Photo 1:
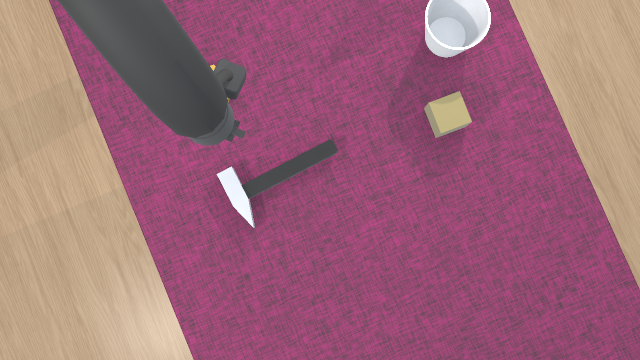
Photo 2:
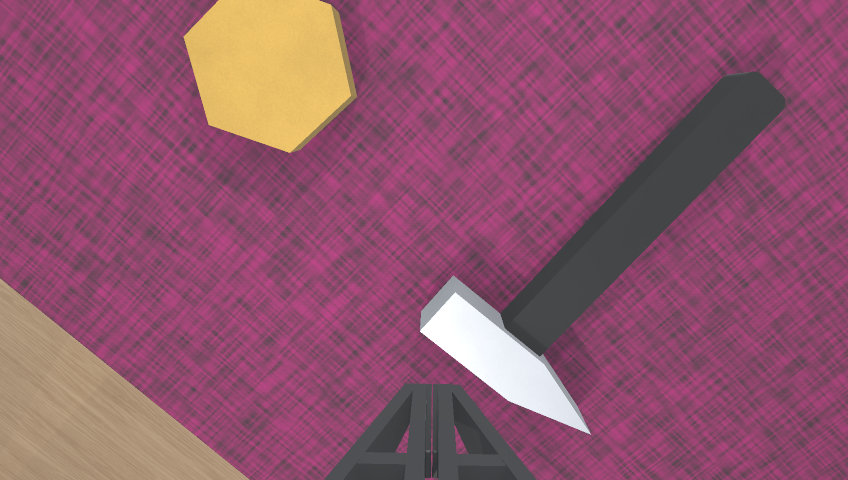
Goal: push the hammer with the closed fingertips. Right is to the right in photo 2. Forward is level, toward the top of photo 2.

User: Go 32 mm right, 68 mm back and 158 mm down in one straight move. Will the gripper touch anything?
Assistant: Yes
